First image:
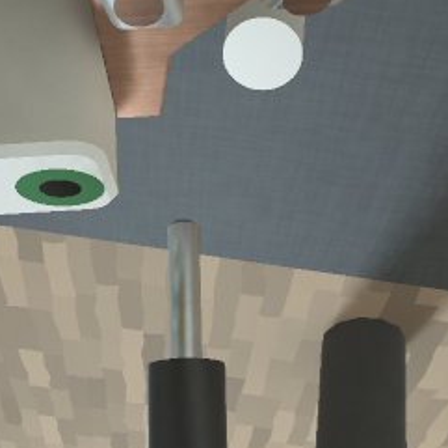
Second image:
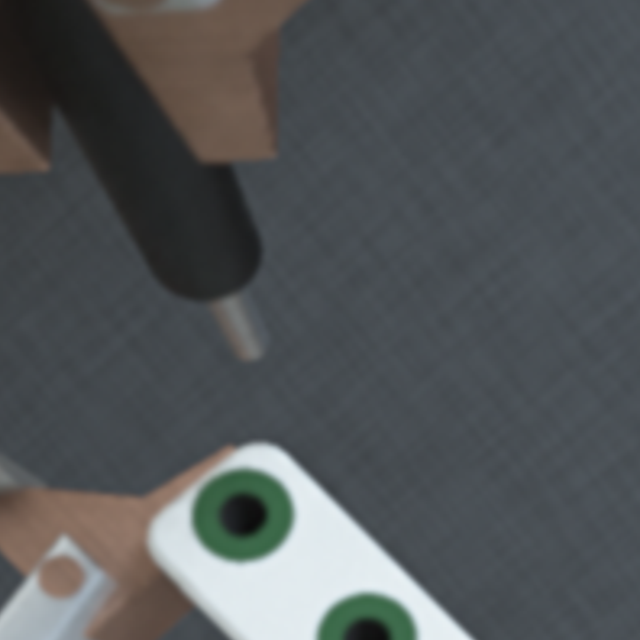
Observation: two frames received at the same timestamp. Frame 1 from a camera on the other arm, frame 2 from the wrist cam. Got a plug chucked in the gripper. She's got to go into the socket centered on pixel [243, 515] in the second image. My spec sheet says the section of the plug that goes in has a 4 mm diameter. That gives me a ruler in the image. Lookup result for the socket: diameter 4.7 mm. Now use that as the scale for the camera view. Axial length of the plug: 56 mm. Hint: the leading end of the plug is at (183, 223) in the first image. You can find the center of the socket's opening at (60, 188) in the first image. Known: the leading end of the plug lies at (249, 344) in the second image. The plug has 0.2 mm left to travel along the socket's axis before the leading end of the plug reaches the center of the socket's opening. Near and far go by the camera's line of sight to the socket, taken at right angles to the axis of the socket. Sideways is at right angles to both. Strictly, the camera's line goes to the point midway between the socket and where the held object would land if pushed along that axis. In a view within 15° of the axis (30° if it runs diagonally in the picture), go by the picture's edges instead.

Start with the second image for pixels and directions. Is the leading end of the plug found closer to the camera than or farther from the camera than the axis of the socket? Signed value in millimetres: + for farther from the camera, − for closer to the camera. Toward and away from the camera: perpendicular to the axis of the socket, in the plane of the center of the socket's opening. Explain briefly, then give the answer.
The second image: tip at (249, 344), socket at (243, 515)
The first image: tip at (183, 223), socket at (60, 188)
Let g be the gap along the axis, d the offset away from the second image's camera, and s the offset to the right in the second image
s ≈ 8.8 mm
In the second image it looks 13.5 mm out along the axis: 0.39 g + 0.92 d - 0.07 s = 13.5
In the first image it looks 3.8 mm out along the axis: 0.92 g + 0.02 d + 0.39 s = 3.8
Solving: g = 0.1 mm, d = 15.3 mm
So: 15.3
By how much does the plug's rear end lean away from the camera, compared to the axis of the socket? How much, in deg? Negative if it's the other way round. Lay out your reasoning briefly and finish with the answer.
If it were straight, the plug would be seen about 29° from end-on
It's seen about 28° from end-on
Its rear end leans 29 - 28 = 1° closer to the camera, so its tip points farther from the camera
So: -1
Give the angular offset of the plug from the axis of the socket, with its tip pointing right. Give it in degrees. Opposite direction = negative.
0
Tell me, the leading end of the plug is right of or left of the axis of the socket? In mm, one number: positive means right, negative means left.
8.8
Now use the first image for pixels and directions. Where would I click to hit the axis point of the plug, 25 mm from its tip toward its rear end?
(187, 421)
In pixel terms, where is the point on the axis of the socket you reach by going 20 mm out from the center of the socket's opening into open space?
(66, 368)
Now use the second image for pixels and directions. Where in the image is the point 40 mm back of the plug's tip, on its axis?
(125, 86)
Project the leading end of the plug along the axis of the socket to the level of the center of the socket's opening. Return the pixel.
(249, 344)
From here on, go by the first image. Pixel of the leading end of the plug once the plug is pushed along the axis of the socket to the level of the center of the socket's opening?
(183, 222)
